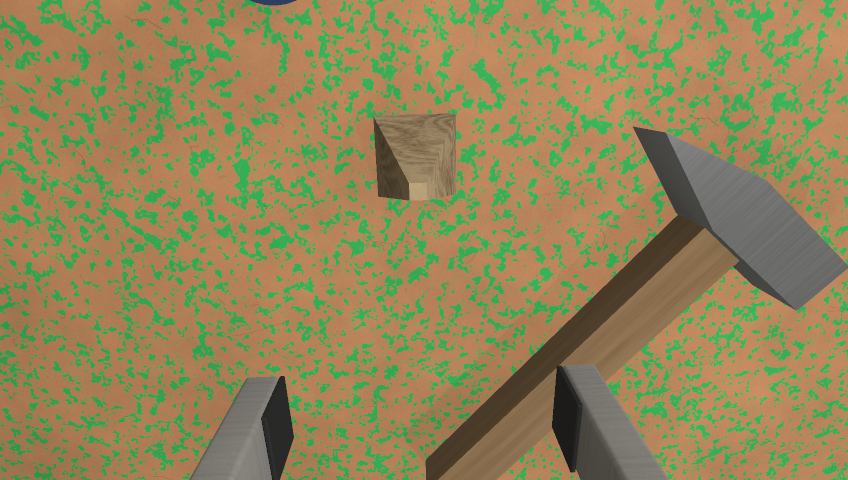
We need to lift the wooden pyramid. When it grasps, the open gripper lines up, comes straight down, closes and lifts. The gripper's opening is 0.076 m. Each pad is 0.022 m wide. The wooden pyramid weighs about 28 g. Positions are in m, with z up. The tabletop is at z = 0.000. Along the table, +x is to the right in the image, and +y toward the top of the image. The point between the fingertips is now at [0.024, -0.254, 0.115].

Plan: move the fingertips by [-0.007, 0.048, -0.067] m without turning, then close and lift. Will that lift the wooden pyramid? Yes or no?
Yes
